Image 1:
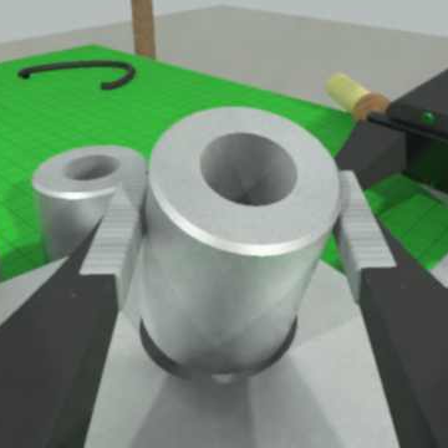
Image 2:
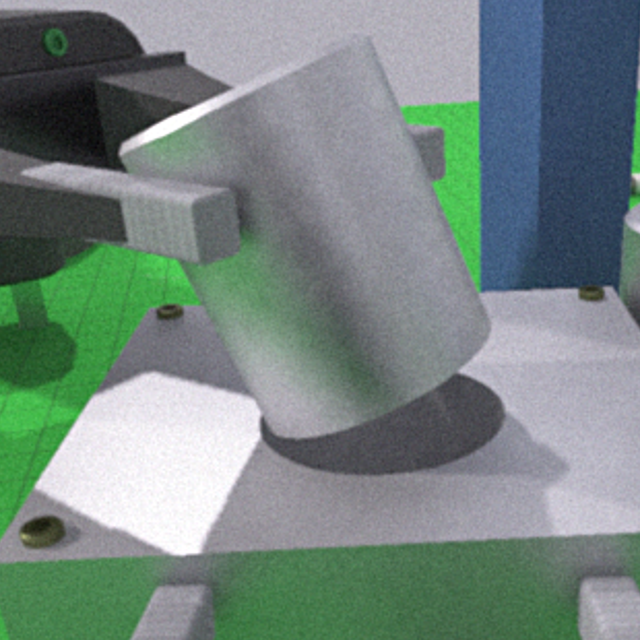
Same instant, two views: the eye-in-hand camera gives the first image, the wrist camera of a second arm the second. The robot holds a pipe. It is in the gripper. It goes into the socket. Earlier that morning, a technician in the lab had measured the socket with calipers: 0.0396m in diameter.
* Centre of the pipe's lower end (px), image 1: x=218, y=294
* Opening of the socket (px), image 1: x=218, y=317
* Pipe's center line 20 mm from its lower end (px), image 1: x=229, y=246
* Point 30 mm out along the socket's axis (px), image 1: x=215, y=213
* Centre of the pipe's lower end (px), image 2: x=378, y=371
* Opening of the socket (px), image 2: x=382, y=413
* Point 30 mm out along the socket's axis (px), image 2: x=371, y=229
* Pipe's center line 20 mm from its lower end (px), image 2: x=322, y=256
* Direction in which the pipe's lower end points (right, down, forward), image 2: [0.40, 0.84, 0.37]
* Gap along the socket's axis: 7.3 mm
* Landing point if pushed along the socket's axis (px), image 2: x=381, y=412
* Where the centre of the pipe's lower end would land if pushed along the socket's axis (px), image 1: x=219, y=318

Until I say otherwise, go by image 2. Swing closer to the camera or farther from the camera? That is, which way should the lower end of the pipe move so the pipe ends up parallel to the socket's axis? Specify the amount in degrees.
5° farther

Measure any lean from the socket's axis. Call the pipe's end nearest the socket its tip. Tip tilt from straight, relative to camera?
5° toward the camera.

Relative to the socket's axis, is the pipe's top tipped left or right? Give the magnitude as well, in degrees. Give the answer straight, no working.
21° left

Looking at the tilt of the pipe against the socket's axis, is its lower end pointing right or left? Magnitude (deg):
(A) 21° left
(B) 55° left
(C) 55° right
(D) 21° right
D
